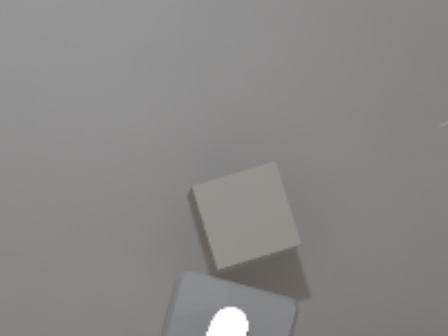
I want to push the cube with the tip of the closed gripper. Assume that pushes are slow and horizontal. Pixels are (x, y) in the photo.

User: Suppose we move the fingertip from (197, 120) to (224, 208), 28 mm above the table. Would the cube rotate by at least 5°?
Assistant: Yes
